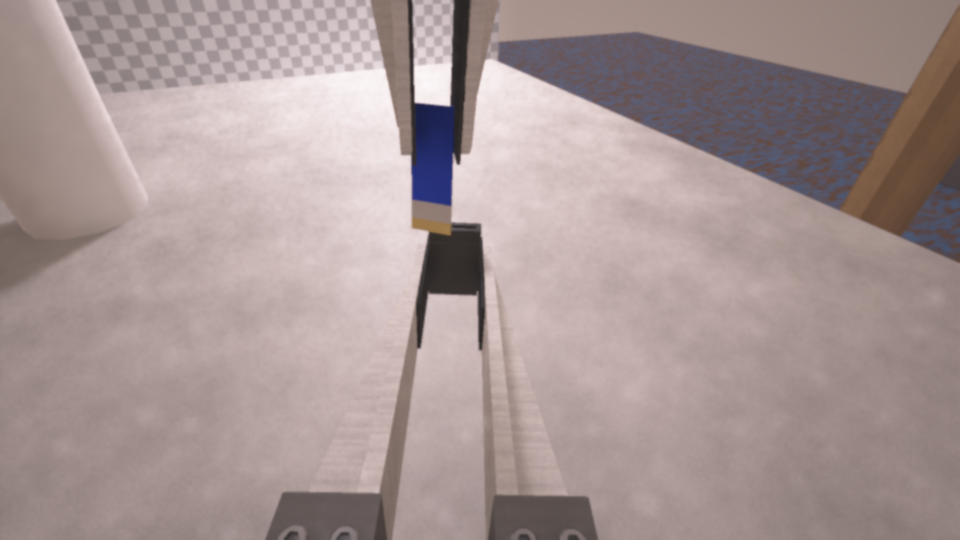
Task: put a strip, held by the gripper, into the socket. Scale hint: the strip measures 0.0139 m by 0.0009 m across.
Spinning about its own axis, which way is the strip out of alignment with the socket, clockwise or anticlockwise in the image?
It's out clockwise.

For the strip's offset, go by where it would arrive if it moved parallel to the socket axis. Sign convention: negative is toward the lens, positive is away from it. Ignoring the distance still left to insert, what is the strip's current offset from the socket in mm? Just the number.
-8.7

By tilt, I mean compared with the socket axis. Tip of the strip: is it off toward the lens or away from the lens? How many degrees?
Toward the lens, 9°

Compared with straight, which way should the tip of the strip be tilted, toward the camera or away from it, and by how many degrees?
Away from the camera, 9°

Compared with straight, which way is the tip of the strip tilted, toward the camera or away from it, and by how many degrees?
Toward the camera, 9°

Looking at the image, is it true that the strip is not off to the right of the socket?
Yes

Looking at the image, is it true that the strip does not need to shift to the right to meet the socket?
No

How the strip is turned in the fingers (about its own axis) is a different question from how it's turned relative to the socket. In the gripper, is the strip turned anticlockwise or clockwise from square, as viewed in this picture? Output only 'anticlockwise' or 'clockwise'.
clockwise

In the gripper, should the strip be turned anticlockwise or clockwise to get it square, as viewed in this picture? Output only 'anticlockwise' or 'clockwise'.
anticlockwise
